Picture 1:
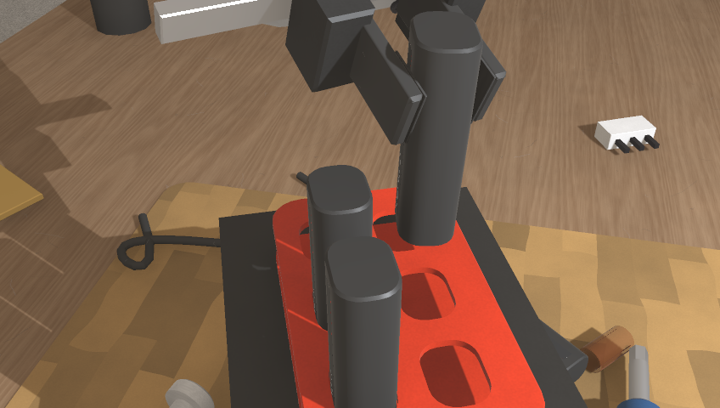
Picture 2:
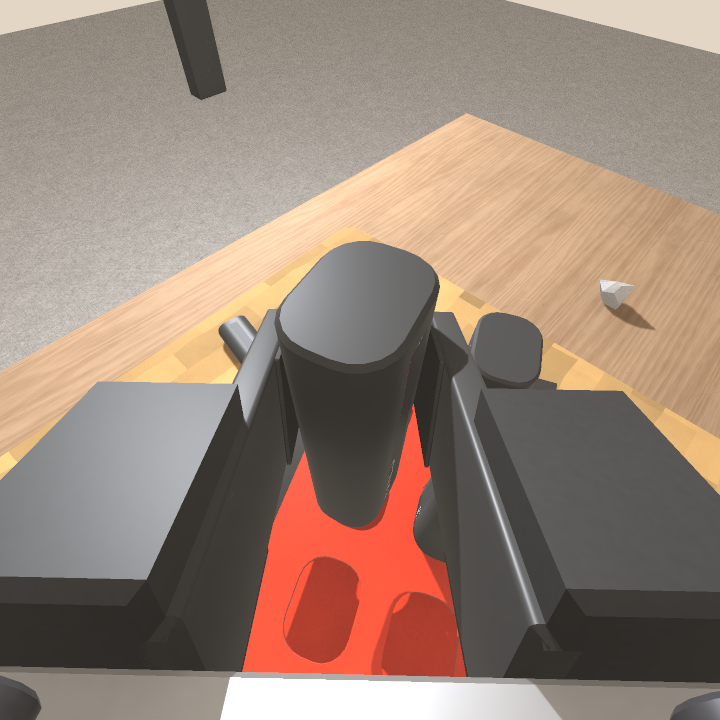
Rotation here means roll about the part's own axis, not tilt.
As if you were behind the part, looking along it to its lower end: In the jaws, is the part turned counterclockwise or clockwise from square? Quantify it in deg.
26.2° clockwise
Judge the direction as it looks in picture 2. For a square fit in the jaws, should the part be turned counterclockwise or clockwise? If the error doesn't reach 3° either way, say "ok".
Counterclockwise
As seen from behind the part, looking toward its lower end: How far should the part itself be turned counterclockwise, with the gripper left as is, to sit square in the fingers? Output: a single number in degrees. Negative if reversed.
26.2
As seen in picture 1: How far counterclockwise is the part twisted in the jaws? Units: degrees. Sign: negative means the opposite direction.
-26.2
